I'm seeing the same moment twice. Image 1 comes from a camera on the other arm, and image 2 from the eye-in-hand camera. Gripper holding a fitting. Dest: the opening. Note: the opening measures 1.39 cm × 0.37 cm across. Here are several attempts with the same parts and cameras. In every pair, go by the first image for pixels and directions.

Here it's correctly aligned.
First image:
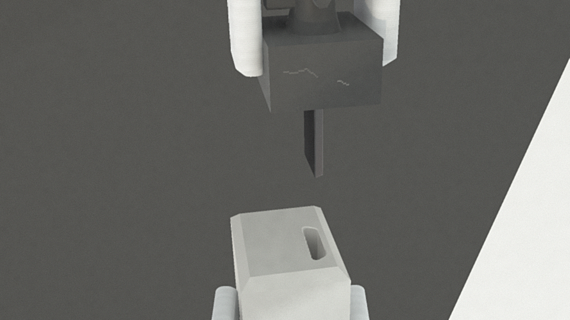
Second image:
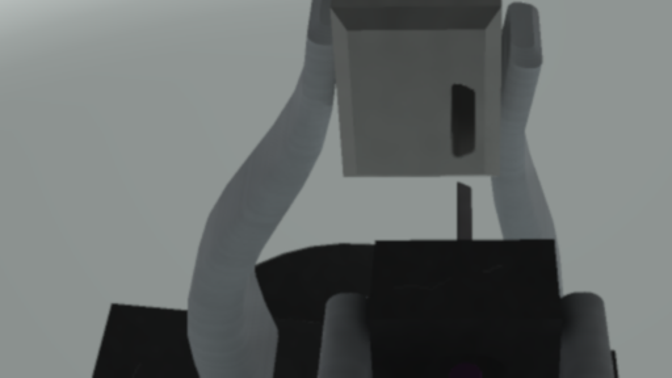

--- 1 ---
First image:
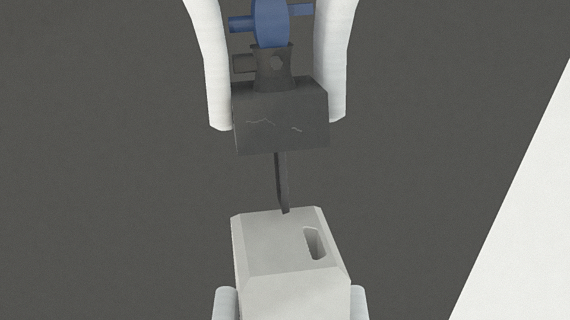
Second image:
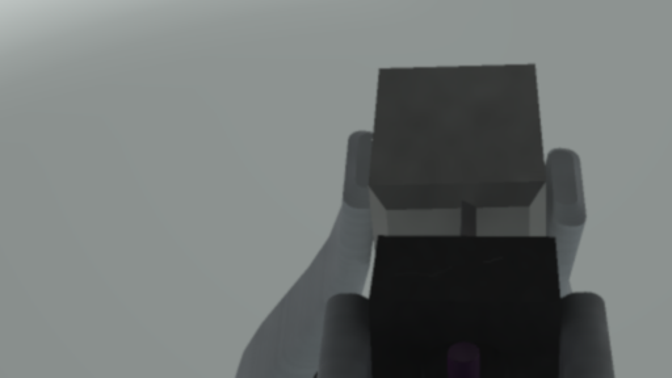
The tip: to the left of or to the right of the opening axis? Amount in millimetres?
left, 7.5 mm

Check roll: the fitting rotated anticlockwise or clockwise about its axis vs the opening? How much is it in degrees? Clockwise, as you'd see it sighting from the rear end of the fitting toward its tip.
clockwise, 1.5°

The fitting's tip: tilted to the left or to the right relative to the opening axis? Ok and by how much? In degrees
right, 2.5°

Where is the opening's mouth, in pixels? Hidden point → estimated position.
[314, 241]

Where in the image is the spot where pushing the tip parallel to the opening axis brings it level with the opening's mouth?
[283, 214]

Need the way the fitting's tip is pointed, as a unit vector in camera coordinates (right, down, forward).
[0.07, 0.95, 0.31]

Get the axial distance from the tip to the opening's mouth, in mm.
2.7 mm

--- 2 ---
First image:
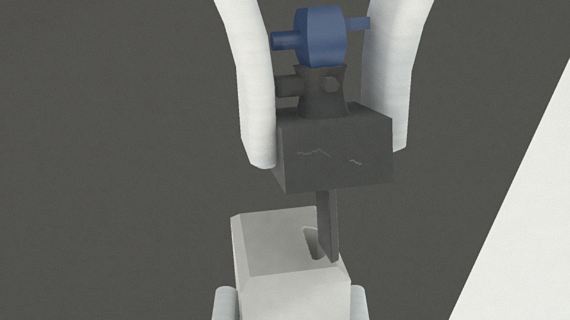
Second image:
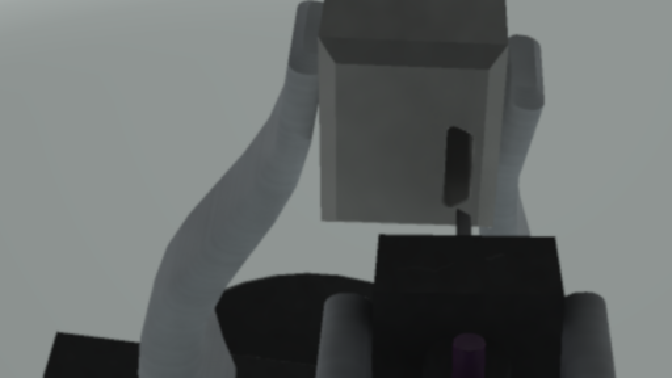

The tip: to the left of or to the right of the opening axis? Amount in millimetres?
right, 3.4 mm

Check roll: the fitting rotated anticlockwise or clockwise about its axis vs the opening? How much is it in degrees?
anticlockwise, 1.6°

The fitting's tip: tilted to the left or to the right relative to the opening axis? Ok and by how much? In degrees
right, 2.8°

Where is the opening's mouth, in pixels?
[314, 241]

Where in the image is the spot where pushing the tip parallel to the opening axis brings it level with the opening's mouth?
[328, 267]

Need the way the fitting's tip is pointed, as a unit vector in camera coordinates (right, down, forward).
[0.07, 0.97, 0.24]

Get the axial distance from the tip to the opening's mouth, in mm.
4.3 mm
